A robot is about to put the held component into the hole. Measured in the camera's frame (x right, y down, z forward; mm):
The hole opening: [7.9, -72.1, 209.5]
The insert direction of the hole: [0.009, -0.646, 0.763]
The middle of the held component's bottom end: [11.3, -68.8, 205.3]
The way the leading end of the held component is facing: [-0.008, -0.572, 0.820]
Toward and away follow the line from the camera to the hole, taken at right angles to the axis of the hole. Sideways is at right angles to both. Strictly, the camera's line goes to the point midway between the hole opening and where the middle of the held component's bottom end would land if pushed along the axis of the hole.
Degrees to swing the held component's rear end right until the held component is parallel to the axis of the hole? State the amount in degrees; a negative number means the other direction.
-2
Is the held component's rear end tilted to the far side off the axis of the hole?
no
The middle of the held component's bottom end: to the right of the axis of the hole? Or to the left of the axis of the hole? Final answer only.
right
